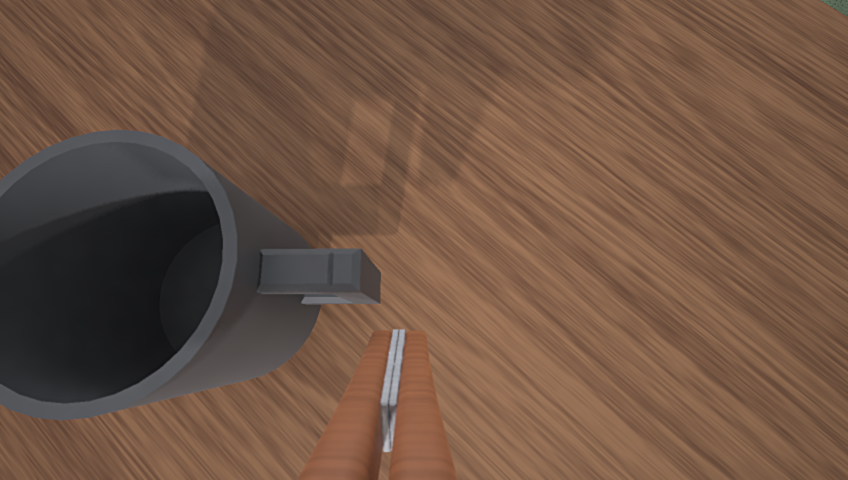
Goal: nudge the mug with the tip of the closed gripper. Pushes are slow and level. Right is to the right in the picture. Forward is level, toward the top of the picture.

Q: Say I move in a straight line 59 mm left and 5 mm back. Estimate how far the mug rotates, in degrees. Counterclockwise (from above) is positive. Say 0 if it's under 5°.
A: -24
